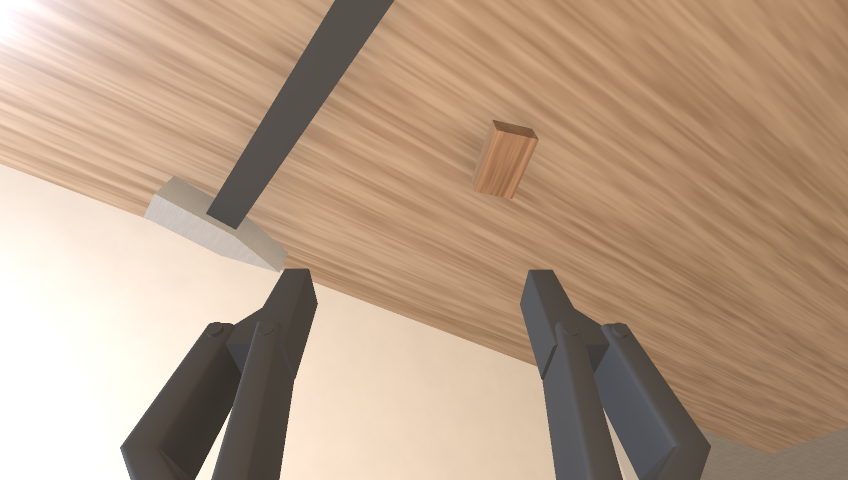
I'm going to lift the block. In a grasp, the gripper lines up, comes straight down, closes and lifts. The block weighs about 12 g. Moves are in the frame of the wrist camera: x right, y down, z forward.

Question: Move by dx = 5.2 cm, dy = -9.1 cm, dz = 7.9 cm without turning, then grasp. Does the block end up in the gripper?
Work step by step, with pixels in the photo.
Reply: Open fingertips: (442, 116) and (576, 117)
Their height above the table: 1.0 cm
Way in: clear.
The fingers overlap it by 0.6 cm from their tips.
They meet a corner or a slope.
That's too steep for friction to hold.
Answer: No
